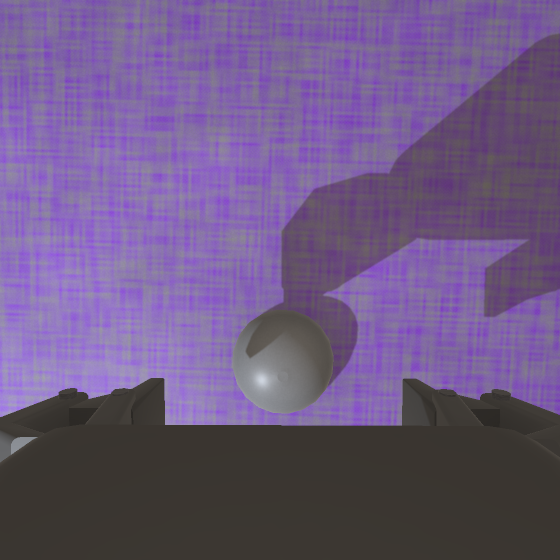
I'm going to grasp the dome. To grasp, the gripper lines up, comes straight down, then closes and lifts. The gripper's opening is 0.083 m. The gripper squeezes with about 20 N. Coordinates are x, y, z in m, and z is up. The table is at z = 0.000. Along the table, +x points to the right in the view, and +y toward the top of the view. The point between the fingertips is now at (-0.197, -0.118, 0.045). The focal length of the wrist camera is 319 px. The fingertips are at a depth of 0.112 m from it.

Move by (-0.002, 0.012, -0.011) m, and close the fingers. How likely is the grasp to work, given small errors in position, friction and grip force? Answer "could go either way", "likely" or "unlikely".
unlikely

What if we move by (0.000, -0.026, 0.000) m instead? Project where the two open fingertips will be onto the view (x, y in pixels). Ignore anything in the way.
(166, 479) and (400, 480)
